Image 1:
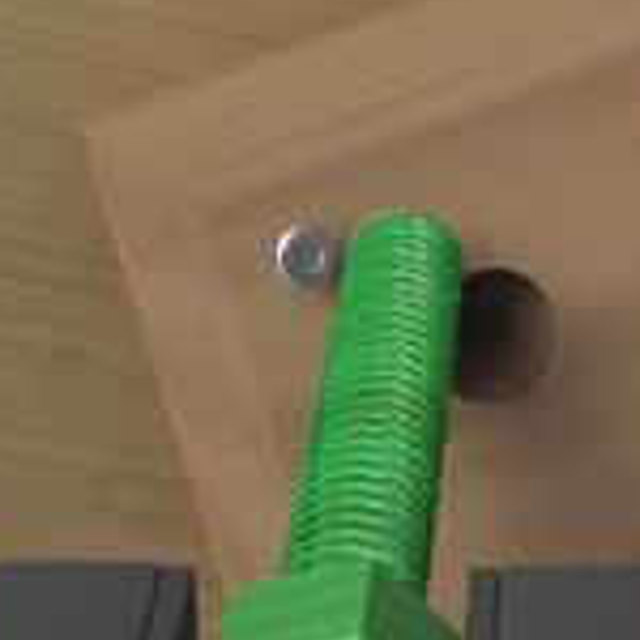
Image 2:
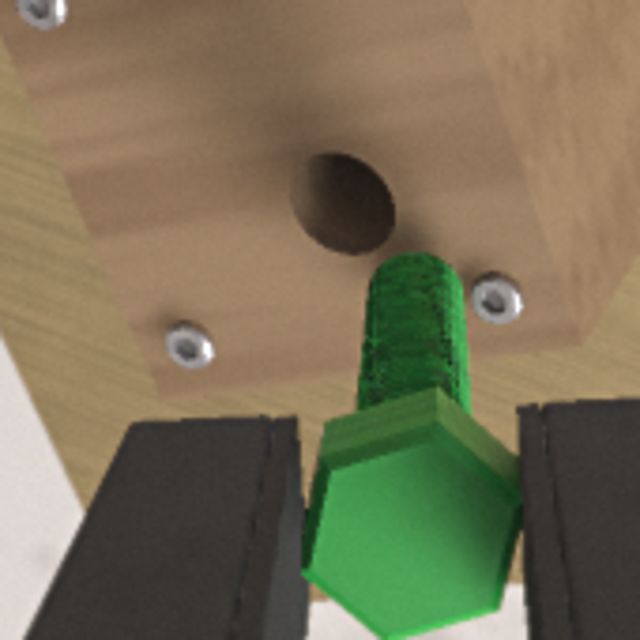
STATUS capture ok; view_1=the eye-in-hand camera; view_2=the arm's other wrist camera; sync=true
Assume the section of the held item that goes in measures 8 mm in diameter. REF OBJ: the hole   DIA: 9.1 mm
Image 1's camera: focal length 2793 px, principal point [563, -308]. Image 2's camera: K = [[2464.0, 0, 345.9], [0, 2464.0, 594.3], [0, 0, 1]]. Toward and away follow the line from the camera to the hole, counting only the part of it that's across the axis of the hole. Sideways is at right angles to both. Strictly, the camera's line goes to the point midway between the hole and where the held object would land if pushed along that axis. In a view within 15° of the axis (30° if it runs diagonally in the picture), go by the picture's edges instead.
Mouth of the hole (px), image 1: [492, 335]
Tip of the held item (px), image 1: [405, 261]
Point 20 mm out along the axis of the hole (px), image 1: [599, 399]
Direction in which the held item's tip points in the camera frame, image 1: [0.02, -0.24, 0.97]
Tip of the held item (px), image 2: [415, 297]
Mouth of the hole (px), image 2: [342, 204]
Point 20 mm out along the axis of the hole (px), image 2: [240, 328]
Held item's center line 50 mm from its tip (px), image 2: [411, 511]
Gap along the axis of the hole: 2.9 mm
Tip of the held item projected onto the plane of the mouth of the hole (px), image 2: [428, 280]
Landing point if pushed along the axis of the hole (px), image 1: [392, 254]
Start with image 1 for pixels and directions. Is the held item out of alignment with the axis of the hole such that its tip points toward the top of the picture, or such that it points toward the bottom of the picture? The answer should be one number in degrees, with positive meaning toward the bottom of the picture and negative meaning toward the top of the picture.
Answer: -24
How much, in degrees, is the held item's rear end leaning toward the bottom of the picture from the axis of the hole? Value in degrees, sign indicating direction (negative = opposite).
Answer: 24
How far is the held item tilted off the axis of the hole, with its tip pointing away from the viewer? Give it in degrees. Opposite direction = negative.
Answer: 10
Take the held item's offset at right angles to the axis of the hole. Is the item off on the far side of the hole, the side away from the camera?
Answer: No
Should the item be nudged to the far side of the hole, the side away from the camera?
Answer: Yes
